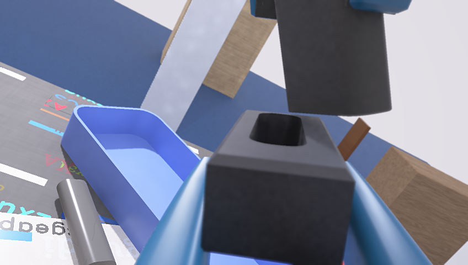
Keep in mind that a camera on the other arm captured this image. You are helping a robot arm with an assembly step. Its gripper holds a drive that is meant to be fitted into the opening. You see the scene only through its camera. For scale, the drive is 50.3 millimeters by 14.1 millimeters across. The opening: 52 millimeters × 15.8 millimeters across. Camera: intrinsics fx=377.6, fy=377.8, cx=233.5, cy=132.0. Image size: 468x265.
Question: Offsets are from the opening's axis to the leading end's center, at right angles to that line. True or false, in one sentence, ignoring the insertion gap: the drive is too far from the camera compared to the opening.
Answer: True, it is too far from the camera.
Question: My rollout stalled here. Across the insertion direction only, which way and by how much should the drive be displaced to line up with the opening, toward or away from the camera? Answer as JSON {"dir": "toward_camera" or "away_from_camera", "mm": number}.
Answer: {"dir": "toward_camera", "mm": 10}
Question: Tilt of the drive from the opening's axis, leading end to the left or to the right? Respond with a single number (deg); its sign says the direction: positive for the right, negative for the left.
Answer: 14
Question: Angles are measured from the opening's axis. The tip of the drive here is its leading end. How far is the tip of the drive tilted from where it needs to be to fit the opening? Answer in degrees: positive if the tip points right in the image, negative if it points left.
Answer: +14°
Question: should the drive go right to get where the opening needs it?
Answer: no
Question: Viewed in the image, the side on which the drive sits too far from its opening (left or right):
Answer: Right
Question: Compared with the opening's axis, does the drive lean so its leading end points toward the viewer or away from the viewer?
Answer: Toward
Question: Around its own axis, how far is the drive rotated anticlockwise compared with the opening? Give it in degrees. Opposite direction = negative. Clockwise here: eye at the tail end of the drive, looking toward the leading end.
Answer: 23
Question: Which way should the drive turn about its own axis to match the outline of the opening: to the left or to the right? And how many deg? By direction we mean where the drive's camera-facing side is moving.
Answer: 23° left
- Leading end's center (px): (332, 111)
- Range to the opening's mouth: 12.3 cm
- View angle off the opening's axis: 79°
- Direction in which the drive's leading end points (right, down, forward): [0.14, 0.98, 0.12]
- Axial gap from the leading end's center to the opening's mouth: 5 mm
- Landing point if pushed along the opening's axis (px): (329, 126)
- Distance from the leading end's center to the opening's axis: 19 mm
